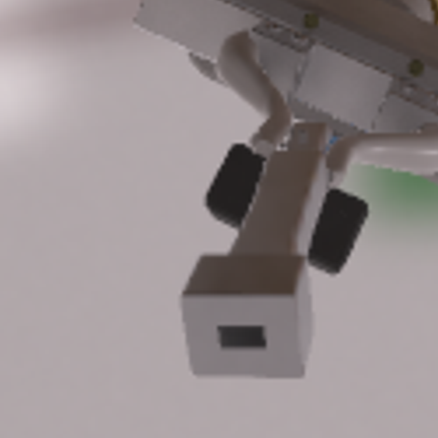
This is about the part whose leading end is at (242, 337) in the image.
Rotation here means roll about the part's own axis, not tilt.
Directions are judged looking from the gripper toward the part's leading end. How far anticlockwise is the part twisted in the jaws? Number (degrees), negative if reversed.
-26
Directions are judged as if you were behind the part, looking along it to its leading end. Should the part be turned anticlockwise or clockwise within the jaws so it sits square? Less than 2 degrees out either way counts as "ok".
Anticlockwise
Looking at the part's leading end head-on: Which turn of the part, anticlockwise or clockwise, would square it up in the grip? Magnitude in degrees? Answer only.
Clockwise, 26 degrees
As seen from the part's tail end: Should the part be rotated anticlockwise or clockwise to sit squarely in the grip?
Anticlockwise
